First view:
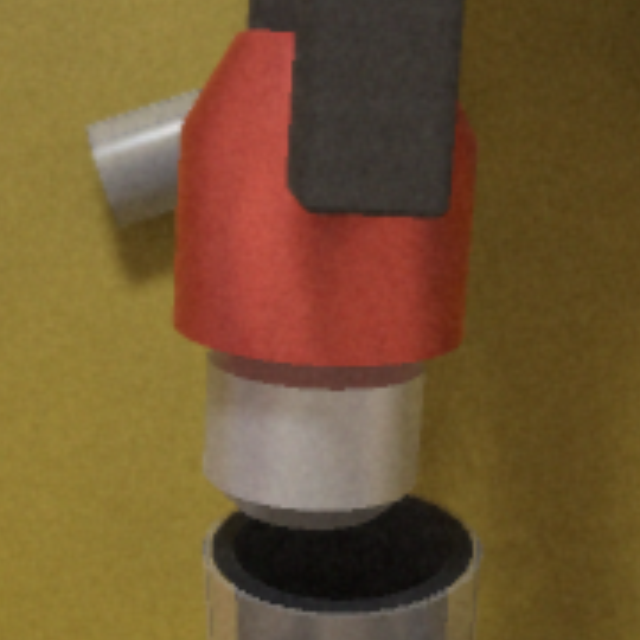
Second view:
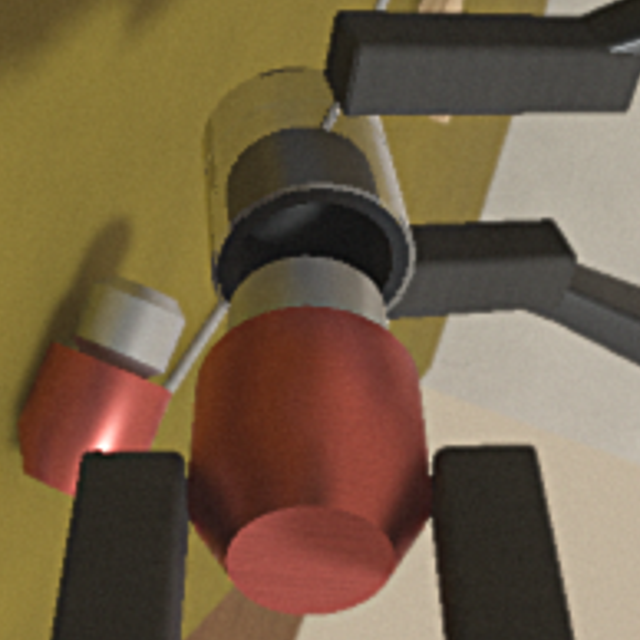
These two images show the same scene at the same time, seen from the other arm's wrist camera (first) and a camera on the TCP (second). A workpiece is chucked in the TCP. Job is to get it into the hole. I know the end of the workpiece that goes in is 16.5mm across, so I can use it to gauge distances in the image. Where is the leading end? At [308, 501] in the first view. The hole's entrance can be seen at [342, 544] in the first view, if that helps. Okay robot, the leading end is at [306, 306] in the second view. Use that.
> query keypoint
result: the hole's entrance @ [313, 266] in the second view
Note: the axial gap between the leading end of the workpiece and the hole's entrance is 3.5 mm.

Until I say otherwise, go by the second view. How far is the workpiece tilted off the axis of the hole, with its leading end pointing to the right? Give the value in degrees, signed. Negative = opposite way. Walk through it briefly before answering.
Leading end at [306, 306]
30 mm back along its center line: [309, 515]
If it were straight, that would be at [343, 529]
The difference has a component of 30.0 px to the left
At about 11.39 px/mm, that's 30.0 / 11.39 = 2.6 mm
Its back end leans asin(2.6 / 30) = 5° that way, so its leading end points to the right
So: 5

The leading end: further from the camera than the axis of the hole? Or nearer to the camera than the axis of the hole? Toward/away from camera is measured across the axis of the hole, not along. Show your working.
The second view: leading end at [306, 306], hole at [313, 266]
The first view: leading end at [308, 501], hole at [342, 544]
Let g be the gap along the axis, d the offset away from the second view's camera, and s the offset to the right in the second view
s ≈ -1.4 mm
In the second view it looks 4.0 mm out along the axis: 0.65 g + 0.76 d + 0.01 s = 4.0
In the first view it looks 3.4 mm out along the axis: 0.88 g - 0.13 d - 0.47 s = 3.4
Solving: g = 3.5 mm, d = 2.3 mm
So: further

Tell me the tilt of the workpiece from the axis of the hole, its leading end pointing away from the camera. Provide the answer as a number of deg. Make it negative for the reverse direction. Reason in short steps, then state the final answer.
If it were straight, the workpiece would be seen about 42° from end-on
It's seen about 38° from end-on
Its back end leans 42 - 38 = 4° nearer to the camera, so its leading end points further from the camera
So: 4
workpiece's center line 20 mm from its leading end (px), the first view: [322, 248]
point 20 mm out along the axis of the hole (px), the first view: [343, 303]
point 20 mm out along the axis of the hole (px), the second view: [337, 401]
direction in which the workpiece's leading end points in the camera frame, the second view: [-0.02, -0.53, 0.84]
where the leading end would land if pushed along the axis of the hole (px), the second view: [303, 285]
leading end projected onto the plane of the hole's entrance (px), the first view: [308, 540]
